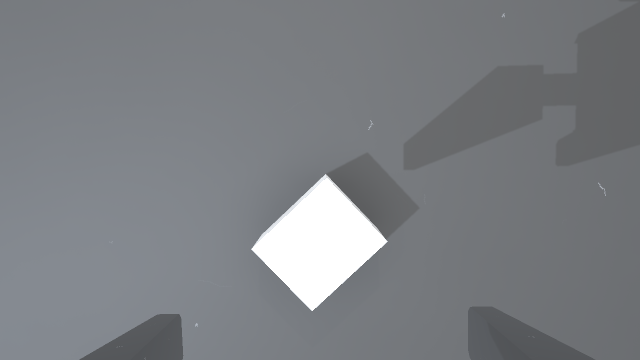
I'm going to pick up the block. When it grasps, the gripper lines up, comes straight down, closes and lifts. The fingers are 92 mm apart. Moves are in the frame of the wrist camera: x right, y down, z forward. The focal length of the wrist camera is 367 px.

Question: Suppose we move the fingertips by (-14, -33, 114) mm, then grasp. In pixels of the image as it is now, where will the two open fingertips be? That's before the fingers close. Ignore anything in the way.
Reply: (227, 207) and (372, 203)

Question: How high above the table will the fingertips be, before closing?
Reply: 30 mm

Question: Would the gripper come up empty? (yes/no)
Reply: yes

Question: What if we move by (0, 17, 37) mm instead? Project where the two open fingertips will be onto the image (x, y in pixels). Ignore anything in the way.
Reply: (214, 338) and (432, 333)

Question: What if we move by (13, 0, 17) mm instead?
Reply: (234, 317) and (485, 311)

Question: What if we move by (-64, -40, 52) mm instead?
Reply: (85, 202) and (283, 197)
